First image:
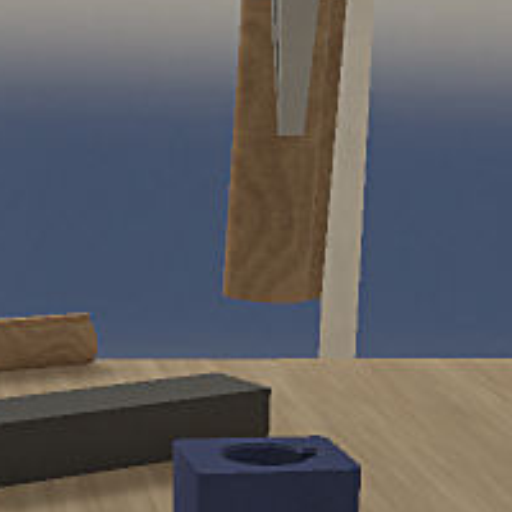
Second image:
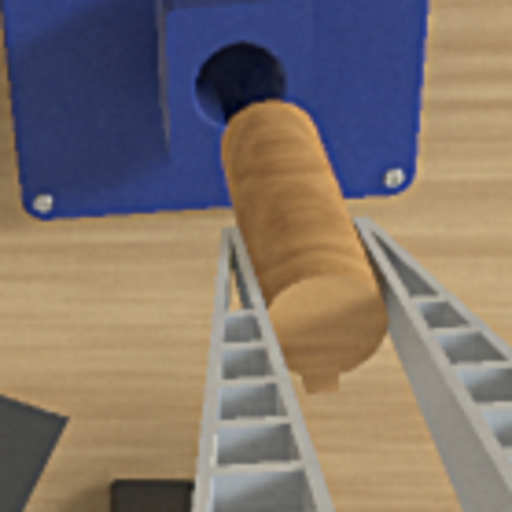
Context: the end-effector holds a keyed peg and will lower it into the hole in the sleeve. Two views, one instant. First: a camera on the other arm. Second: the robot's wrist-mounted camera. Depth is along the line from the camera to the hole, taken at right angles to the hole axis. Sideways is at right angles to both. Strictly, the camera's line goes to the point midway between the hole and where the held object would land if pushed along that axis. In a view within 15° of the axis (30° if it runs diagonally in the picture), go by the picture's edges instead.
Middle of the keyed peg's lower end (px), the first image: (264, 295)
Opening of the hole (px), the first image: (265, 453)
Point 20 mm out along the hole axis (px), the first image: (268, 356)
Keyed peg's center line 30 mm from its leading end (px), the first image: (276, 138)
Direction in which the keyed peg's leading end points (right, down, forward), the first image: [-0.07, 0.93, 0.35]
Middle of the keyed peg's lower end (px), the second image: (268, 145)
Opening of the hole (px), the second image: (239, 86)
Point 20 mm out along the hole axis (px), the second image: (252, 125)
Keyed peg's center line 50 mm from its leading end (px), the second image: (316, 300)
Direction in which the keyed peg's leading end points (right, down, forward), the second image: [0.06, -0.54, 0.84]
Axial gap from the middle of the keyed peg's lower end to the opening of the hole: 31.8 mm
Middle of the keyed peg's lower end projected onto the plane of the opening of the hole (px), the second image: (245, 82)
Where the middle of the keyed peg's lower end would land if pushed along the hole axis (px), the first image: (259, 452)

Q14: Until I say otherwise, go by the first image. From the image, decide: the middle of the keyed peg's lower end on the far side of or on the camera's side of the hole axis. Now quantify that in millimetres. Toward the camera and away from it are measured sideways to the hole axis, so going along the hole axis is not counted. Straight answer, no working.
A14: Far side, 1.0 mm

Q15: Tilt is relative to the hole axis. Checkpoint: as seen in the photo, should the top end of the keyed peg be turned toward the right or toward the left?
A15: left

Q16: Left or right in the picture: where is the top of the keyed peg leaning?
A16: Right

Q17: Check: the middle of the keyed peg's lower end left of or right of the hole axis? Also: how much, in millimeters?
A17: Left, 1.2 mm

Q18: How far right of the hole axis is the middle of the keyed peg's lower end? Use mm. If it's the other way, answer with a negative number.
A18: -1.2
